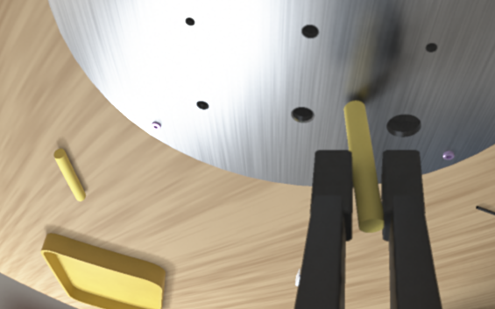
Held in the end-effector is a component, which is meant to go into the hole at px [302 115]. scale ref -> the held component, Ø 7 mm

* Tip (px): (354, 108)
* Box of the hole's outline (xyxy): [292, 107, 313, 122]
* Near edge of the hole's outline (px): (302, 107)
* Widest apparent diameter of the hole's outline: 21 px
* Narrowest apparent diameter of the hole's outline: 14 px
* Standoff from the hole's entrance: 2.3 mm
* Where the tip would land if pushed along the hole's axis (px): (354, 103)
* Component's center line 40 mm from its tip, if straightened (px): (352, 216)

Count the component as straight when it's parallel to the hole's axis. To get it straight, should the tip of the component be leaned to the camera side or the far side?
Lean it 4.2° to the camera side.

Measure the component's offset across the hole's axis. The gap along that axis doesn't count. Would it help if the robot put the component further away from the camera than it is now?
Yes

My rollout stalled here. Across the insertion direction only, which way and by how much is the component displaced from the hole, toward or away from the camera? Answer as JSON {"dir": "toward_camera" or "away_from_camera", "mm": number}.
{"dir": "toward_camera", "mm": 7.4}

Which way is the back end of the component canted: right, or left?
It's canted right.

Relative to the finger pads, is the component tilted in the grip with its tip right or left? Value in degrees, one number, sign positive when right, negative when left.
-6.6
